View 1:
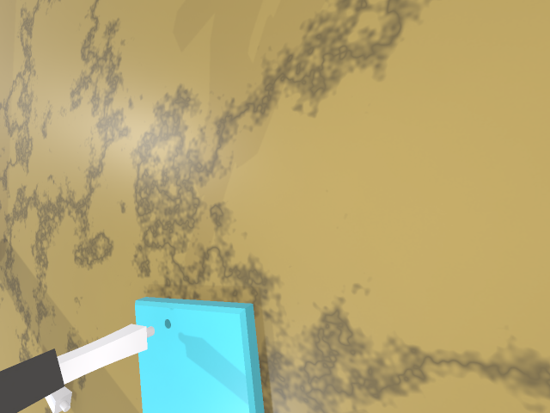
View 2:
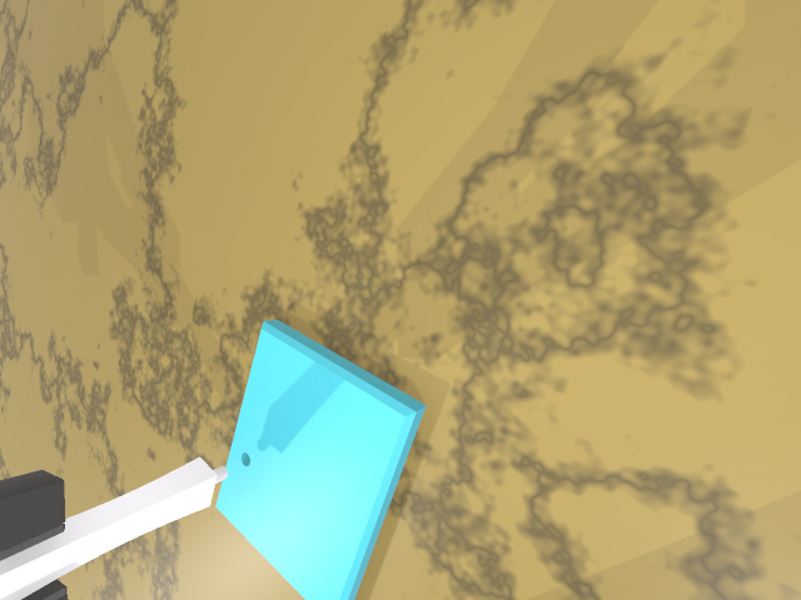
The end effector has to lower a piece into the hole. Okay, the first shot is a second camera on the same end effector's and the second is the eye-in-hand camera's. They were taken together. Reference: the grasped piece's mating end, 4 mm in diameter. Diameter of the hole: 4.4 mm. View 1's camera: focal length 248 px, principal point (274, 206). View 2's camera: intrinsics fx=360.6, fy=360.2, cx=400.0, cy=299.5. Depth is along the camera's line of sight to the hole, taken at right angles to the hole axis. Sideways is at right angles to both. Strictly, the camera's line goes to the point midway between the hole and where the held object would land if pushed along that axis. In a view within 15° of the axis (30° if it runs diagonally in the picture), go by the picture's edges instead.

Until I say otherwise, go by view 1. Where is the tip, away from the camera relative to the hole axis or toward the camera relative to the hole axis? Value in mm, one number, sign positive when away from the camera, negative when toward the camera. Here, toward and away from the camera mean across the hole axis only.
+1.1
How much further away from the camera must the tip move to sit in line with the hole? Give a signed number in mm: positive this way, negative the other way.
-1.1
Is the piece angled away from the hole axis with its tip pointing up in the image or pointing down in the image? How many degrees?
Down, 2.4°
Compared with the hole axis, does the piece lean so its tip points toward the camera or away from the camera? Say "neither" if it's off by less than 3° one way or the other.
neither
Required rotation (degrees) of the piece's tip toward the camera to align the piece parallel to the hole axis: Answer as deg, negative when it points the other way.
-0.1
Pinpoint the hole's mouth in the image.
(167, 323)
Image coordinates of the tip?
(152, 330)
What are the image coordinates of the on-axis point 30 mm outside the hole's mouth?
(99, 356)
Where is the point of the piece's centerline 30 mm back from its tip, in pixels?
(74, 364)
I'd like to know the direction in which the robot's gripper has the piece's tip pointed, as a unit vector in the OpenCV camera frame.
[0.49, 0.04, 0.87]
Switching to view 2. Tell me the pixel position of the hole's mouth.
(245, 459)
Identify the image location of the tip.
(224, 472)
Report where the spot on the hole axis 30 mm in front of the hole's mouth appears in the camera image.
(146, 506)
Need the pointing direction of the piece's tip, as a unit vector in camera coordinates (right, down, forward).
[0.52, -0.02, 0.86]
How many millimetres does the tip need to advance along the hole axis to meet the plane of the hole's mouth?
7.5 mm
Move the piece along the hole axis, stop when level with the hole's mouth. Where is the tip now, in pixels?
(244, 462)
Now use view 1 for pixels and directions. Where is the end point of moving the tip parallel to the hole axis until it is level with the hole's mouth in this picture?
(166, 323)
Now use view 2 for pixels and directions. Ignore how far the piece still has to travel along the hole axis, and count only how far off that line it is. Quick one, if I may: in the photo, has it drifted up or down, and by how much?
Down, 0.8 mm
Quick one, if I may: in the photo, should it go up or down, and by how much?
Up, 0.8 mm
